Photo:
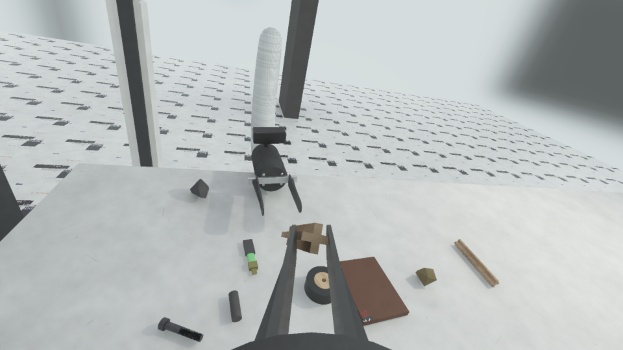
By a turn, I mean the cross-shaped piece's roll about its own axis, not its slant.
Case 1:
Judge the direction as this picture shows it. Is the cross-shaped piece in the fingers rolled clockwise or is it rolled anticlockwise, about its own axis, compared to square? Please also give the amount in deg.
Clockwise, 11 degrees

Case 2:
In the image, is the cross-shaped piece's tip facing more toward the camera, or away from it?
Away
